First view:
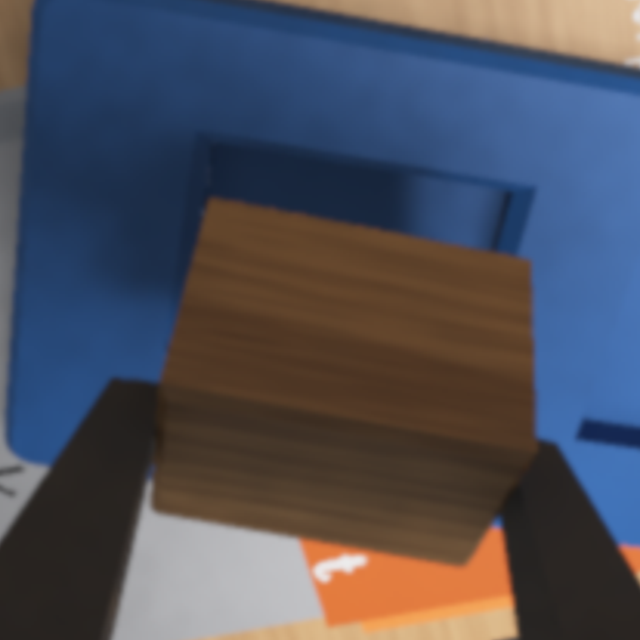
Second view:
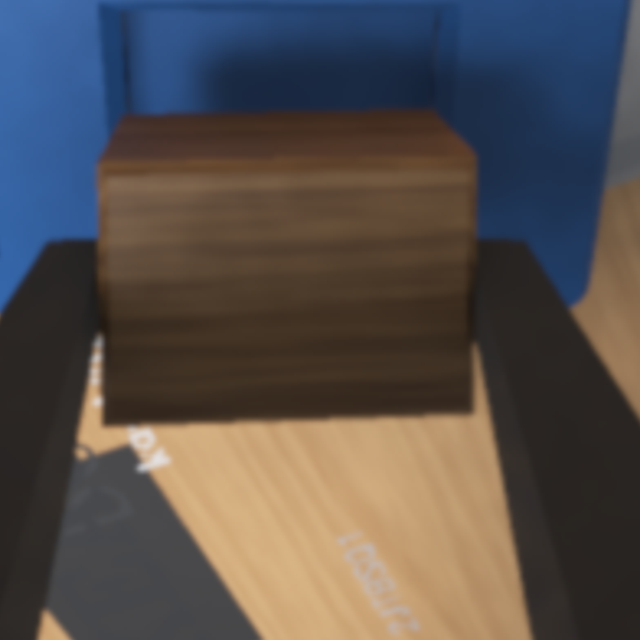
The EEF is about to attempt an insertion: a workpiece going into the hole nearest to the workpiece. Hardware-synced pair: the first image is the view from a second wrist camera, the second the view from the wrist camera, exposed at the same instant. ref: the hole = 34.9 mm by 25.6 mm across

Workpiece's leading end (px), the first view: [352, 291]
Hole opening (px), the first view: [344, 271]
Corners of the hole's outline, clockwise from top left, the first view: [211, 148], [516, 199], [463, 381], [183, 339]
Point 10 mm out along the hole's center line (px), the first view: [345, 318]
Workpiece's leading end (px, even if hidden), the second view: [279, 217]
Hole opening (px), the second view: [279, 121]
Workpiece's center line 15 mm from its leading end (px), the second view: [285, 264]
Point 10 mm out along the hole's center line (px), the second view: [279, 172]
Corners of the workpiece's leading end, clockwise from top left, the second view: [133, 121], [422, 116], [421, 310], [135, 318]
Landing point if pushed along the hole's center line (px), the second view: [280, 154]
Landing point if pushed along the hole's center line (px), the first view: [351, 238]

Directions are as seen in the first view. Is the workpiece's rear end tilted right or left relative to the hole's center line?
Left

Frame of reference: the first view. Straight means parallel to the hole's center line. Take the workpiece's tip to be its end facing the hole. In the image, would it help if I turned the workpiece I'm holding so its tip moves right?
No

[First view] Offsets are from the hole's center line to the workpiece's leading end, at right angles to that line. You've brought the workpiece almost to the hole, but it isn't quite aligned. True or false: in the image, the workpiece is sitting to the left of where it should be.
False

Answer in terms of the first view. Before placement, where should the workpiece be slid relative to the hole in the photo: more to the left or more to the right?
It should be slid more to the left.

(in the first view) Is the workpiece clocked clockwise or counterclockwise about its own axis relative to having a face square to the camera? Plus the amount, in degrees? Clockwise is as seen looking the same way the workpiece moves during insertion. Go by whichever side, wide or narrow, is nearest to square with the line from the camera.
5° clockwise

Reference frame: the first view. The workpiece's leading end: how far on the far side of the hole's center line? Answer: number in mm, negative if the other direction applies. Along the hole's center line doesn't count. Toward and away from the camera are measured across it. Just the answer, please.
-4.4

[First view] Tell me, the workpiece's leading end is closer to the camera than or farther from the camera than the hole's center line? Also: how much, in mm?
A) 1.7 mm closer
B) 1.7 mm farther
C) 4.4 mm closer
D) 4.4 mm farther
C

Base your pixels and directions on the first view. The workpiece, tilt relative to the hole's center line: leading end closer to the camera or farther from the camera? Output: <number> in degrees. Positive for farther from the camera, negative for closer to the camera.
-20

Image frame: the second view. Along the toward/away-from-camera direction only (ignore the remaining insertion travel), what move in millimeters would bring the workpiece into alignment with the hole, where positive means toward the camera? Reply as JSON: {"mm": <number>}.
{"mm": 4.5}

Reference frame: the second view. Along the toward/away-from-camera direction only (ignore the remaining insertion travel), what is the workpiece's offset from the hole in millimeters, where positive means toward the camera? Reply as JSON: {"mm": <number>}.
{"mm": -4.5}
